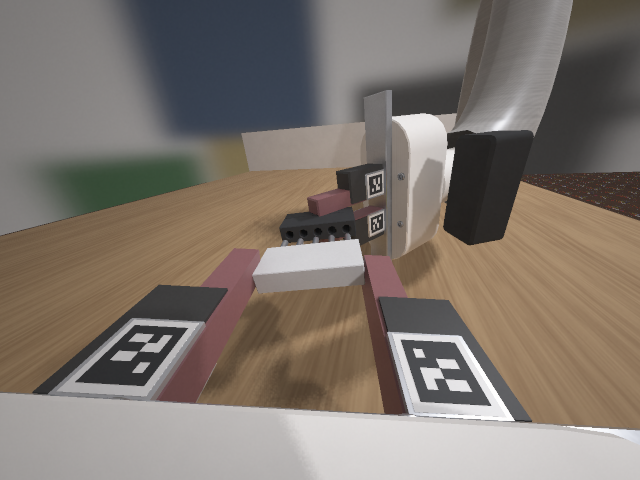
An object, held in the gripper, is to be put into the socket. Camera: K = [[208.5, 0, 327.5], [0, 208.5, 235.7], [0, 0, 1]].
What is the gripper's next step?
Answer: It's lined up and straight, so slide it straight in.
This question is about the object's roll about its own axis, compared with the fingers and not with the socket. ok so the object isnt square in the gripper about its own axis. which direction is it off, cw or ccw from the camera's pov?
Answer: ccw
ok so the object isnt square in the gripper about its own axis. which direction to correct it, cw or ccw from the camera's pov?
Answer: cw
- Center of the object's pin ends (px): (316, 239)
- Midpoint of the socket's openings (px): (317, 232)
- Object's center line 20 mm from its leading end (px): (312, 260)
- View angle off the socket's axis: 24.9°
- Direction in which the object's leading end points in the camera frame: [0.03, -0.43, 0.90]
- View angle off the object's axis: 27.0°
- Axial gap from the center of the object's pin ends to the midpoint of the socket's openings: 10.1 mm
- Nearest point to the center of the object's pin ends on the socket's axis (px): (316, 240)
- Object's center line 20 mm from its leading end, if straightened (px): (312, 260)
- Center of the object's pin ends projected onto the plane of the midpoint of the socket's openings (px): (317, 231)
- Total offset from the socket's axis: 0.5 mm
